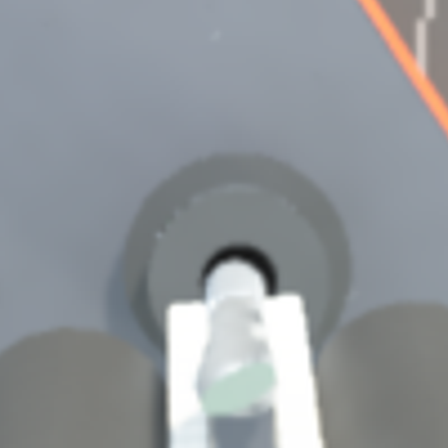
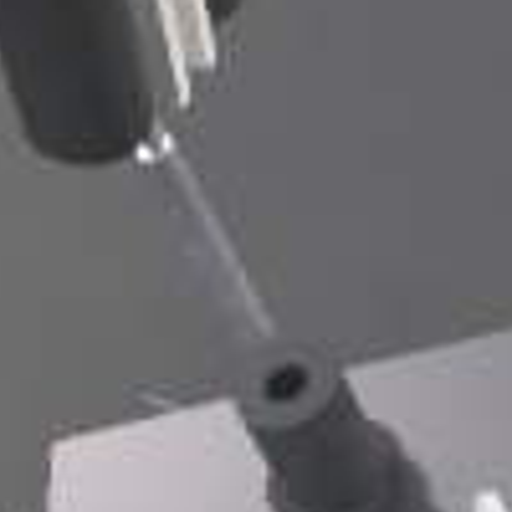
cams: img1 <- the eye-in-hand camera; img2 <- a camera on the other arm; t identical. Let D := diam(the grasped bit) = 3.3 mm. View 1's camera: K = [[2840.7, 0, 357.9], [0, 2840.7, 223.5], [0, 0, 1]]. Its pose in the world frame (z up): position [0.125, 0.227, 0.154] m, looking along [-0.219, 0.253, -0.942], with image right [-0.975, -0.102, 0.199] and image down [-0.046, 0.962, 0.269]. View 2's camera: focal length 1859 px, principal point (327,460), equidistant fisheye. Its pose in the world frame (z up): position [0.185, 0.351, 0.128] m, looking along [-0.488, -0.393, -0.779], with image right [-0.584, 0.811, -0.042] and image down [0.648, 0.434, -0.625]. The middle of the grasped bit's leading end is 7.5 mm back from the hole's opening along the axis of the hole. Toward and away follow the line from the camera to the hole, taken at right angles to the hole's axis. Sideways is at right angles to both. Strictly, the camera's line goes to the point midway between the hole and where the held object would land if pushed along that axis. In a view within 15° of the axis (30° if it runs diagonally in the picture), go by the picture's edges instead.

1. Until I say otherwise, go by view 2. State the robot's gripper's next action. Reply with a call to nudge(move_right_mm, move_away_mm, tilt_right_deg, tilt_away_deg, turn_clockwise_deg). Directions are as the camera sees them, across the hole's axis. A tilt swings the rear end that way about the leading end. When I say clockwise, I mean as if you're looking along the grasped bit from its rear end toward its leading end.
nudge(0.2, 0.2, 0, 0, 0)

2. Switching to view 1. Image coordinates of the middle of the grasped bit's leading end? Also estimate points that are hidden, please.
(235,290)

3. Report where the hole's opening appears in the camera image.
(239,282)

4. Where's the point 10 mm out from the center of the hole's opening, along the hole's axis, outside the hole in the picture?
(240,293)

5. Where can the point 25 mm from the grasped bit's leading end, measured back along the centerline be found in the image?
(236,324)

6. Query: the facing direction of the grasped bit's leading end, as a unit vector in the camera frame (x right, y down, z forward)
[-0.05, -0.04, 1.00]

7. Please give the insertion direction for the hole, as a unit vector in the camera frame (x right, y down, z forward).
[-0.05, -0.04, 1.00]

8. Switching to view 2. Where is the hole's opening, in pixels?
(285,383)

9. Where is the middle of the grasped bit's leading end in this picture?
(257,336)

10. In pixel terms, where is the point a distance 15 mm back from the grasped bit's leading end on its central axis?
(199,229)

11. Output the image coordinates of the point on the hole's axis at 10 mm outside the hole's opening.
(249,317)

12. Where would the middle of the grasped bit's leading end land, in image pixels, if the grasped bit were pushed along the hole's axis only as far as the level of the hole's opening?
(284,385)

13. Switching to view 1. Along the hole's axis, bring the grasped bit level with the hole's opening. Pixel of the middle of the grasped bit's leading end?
(234,282)
